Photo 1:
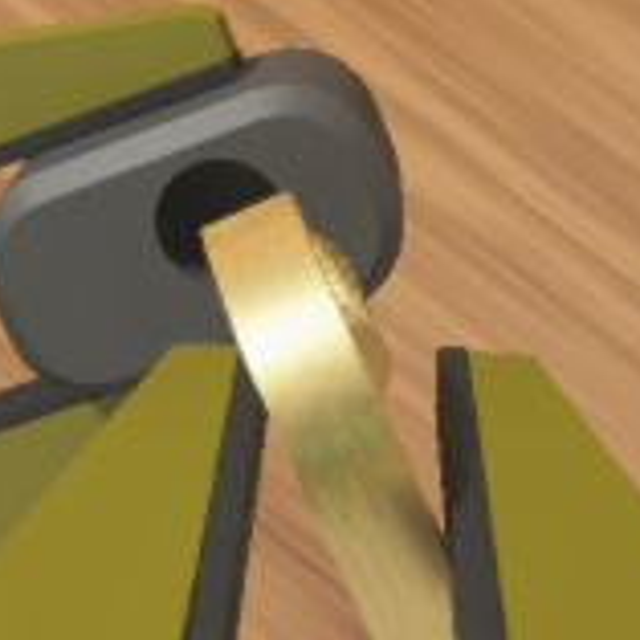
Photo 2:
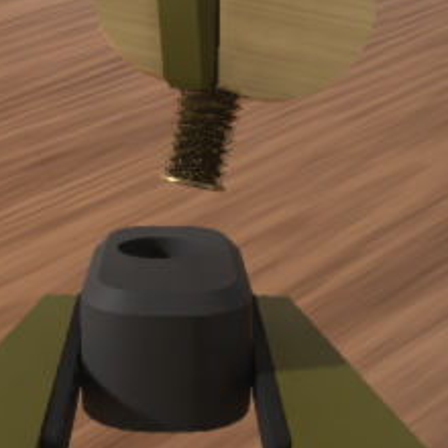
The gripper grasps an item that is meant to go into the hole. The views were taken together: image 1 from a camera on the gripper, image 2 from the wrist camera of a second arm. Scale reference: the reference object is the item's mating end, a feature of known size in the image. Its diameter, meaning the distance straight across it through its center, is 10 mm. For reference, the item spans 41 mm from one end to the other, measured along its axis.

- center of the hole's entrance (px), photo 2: (157, 247)

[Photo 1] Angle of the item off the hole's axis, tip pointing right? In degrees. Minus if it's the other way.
-14
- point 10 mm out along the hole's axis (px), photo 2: (157, 174)

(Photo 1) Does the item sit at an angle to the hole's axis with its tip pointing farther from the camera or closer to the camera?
closer

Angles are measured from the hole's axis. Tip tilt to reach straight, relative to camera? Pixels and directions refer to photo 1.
4° away from the camera.
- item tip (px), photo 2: (191, 185)
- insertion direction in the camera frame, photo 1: [-0.01, -0.20, 0.98]
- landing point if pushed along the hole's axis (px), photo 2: (190, 239)
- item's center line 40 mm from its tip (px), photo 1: (415, 603)
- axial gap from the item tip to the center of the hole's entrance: 8 mm
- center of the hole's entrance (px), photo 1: (220, 222)
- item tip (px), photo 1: (288, 285)
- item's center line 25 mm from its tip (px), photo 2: (228, 10)

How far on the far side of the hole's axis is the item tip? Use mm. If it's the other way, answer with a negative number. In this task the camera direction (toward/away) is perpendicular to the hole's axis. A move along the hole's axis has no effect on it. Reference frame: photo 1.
1

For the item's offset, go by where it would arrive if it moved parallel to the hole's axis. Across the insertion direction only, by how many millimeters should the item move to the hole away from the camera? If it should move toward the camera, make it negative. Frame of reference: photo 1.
-1 mm
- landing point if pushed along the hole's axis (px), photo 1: (293, 253)

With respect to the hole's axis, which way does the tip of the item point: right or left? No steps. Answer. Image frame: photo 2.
left

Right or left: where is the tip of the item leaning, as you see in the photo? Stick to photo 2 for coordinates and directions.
left
